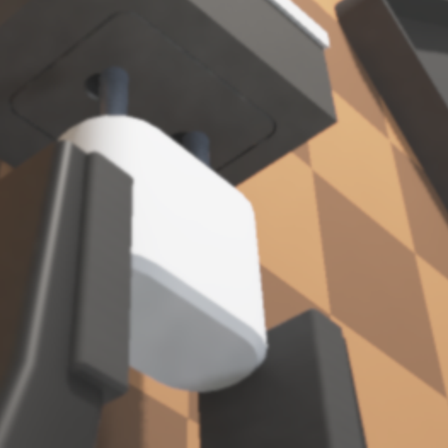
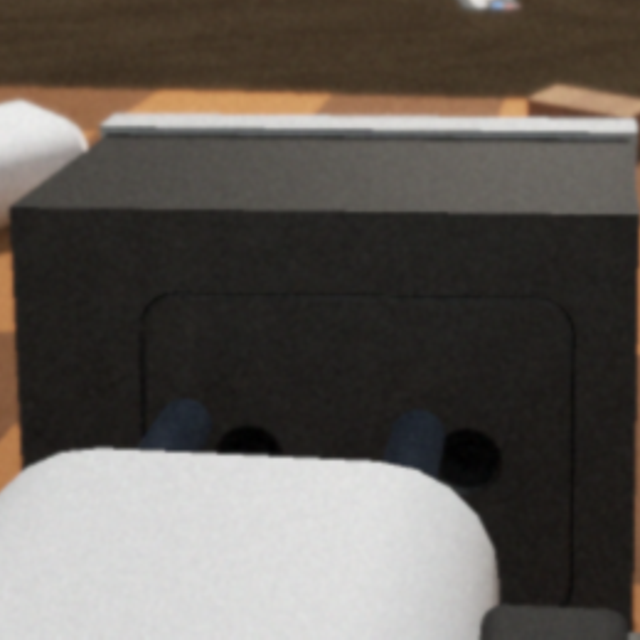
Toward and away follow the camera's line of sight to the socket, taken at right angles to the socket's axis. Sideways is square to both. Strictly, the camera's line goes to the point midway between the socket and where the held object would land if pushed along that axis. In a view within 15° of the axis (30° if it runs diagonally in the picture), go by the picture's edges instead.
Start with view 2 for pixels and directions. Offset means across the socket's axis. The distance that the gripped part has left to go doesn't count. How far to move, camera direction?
5 mm away from the camera.
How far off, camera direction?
5 mm too close to the camera.
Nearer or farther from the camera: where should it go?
farther
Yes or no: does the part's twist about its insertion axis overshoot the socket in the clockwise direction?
Yes
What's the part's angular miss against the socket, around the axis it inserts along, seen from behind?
2.1 degrees clockwise
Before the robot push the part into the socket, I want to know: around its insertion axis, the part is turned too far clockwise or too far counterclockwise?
Too far clockwise
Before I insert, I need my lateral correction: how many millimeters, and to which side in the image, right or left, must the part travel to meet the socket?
5 mm, right
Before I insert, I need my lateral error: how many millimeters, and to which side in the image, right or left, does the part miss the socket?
5 mm, left
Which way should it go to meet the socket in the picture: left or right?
Right
